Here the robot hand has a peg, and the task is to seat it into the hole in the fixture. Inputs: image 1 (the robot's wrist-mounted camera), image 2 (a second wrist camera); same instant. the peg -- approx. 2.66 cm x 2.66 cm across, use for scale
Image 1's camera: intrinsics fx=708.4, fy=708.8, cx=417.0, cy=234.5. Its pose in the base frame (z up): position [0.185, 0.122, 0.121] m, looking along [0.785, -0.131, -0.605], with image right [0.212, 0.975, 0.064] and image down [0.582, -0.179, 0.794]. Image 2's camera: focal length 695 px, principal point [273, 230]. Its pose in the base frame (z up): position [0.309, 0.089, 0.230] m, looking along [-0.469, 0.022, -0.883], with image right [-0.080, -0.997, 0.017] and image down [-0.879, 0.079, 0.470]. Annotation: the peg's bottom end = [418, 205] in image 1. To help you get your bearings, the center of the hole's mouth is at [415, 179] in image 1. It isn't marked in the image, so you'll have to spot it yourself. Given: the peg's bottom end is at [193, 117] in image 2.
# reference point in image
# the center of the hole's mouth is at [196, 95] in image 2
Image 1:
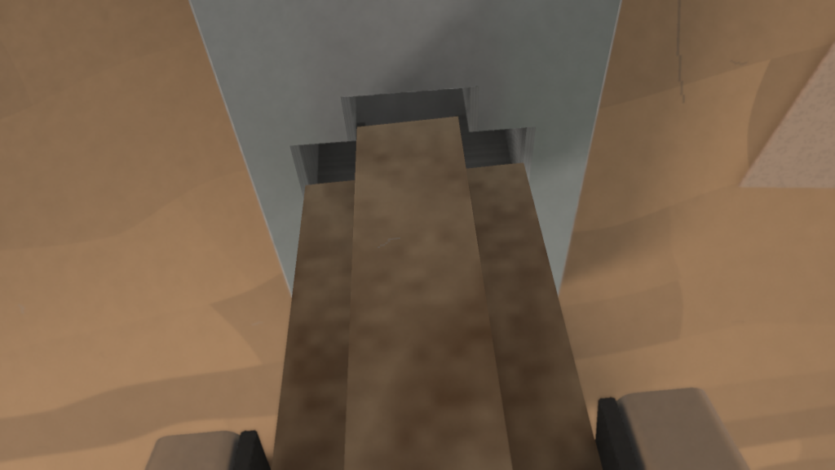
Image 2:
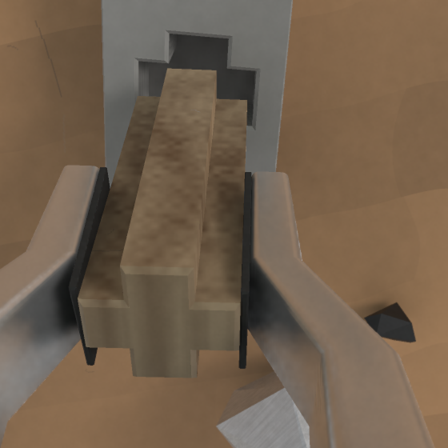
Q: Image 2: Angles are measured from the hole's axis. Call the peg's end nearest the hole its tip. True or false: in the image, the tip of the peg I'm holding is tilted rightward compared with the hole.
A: False

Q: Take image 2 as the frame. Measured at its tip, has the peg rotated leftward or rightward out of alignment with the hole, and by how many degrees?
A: Leftward, 3°

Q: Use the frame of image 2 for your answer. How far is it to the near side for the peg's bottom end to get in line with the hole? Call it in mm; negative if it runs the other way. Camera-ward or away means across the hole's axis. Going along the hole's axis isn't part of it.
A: 3.2

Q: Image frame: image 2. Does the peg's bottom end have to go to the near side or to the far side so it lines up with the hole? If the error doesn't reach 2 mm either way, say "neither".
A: near side

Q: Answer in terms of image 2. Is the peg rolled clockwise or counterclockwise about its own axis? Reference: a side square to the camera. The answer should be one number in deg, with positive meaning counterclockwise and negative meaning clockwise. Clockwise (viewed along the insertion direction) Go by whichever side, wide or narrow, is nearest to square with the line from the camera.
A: 9

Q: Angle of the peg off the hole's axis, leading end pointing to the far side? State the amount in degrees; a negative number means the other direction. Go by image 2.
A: -10

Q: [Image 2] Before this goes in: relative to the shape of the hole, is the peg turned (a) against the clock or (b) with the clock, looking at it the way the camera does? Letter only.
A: a

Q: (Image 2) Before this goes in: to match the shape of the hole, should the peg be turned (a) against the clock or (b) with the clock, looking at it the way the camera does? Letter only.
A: b

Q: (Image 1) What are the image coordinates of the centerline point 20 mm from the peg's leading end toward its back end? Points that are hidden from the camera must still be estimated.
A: [426, 325]

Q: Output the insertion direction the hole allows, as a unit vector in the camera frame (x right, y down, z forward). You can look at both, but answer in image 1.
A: [-0.06, -0.79, 0.61]

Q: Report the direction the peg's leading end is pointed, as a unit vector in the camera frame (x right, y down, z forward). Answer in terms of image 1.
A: [-0.04, -0.67, 0.74]

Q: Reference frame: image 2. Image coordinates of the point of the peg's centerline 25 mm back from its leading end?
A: [184, 173]

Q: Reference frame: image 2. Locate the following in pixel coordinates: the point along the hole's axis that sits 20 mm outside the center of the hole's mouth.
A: [189, 121]

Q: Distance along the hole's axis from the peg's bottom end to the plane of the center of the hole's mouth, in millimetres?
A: 7.4 mm

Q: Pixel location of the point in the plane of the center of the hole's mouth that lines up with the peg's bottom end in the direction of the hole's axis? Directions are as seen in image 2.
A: [195, 107]

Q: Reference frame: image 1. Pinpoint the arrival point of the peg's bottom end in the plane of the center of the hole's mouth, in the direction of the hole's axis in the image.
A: [414, 163]

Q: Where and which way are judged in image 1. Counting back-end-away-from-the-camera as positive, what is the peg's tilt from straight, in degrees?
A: -11 degrees

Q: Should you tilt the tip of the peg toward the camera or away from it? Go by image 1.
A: toward
